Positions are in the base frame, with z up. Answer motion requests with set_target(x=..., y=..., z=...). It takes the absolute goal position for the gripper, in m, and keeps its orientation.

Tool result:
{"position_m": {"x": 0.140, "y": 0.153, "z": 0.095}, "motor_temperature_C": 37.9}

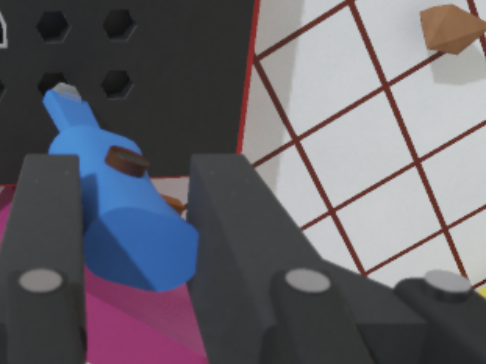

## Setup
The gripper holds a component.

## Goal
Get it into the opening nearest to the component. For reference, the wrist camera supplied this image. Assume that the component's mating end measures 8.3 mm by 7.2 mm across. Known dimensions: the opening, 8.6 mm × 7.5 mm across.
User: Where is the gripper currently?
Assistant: {"x": 0.140, "y": 0.153, "z": 0.095}
